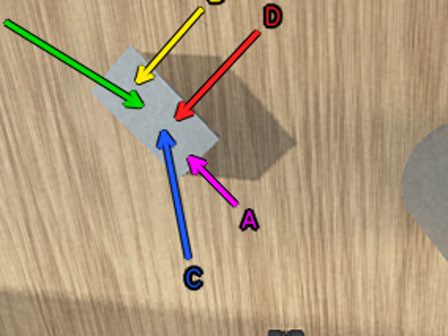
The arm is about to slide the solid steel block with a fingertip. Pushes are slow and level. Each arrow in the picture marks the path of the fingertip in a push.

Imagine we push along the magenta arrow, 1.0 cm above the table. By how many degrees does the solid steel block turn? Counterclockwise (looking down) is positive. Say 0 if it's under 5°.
0
